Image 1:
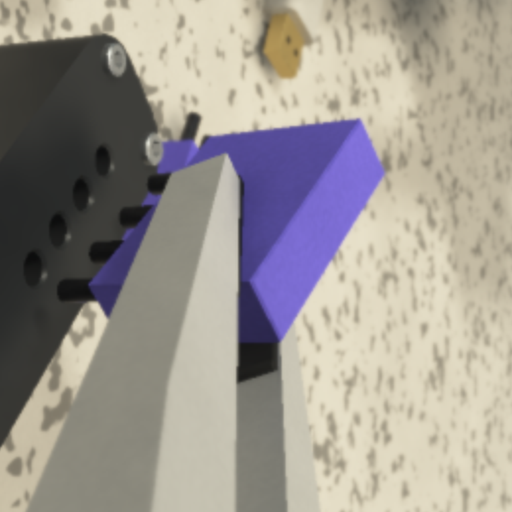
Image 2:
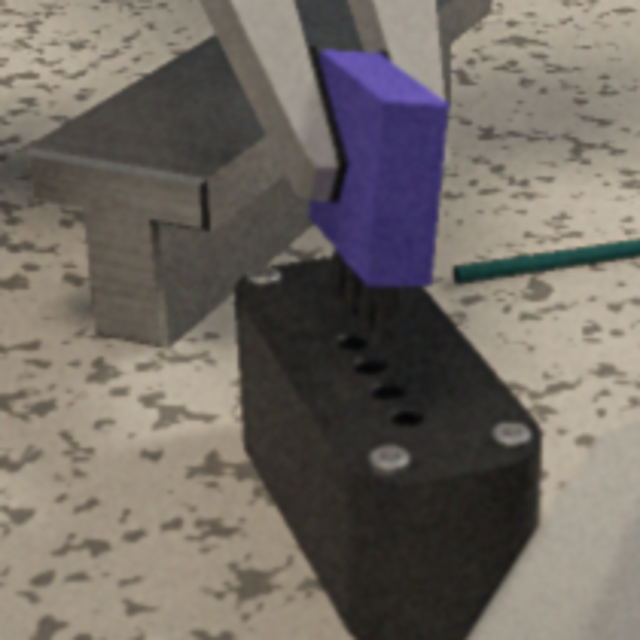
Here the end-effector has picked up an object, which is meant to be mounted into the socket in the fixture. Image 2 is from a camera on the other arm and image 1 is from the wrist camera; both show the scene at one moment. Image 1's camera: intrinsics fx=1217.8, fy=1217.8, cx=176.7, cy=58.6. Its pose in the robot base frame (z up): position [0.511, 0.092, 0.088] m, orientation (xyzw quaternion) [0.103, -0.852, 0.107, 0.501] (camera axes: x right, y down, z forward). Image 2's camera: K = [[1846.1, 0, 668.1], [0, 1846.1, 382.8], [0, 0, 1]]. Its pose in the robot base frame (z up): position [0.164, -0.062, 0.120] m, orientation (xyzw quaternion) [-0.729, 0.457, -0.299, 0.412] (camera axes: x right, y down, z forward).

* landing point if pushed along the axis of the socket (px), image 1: (64, 235)
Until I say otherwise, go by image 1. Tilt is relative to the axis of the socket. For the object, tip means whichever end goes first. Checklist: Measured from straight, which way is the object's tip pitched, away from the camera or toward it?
The tip is pitched 10.6° away from the camera.
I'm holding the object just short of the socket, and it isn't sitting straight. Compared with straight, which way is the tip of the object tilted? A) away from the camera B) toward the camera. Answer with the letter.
A
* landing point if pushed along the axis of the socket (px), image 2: (362, 367)
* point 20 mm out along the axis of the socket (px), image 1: (193, 209)
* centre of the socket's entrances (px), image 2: (379, 377)
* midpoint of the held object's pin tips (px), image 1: (111, 235)
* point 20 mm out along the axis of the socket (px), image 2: (376, 252)
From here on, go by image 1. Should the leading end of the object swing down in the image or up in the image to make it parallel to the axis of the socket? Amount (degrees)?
2.0° up
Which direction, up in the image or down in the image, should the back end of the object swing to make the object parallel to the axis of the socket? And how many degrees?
2.0° down
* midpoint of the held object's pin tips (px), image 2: (361, 318)
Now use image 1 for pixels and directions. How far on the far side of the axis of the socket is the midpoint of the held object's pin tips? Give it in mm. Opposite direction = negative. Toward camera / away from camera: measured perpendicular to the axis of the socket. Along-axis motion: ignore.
-2
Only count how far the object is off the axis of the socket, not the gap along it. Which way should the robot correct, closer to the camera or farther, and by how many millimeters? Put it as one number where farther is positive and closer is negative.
+2 mm
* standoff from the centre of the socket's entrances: 8 mm
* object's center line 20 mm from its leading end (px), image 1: (225, 228)
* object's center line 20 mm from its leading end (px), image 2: (373, 183)
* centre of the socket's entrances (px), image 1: (72, 212)
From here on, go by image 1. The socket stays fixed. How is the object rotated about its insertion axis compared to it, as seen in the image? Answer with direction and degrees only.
clockwise 3.8 degrees
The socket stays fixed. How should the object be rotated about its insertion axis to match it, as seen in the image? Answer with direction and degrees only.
counterclockwise 3.8 degrees
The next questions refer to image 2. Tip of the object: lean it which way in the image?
Right
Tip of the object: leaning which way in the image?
Left
